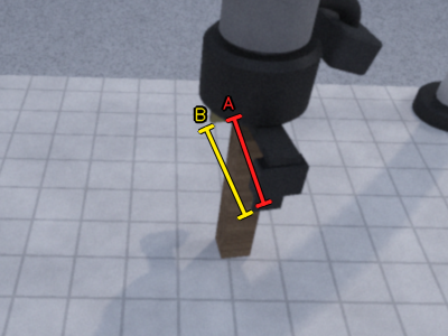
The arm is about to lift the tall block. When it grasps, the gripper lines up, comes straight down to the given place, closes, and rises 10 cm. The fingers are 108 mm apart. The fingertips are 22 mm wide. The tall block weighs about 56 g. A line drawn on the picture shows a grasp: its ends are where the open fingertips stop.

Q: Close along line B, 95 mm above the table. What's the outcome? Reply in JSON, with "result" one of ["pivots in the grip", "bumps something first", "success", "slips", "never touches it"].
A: {"result": "success"}
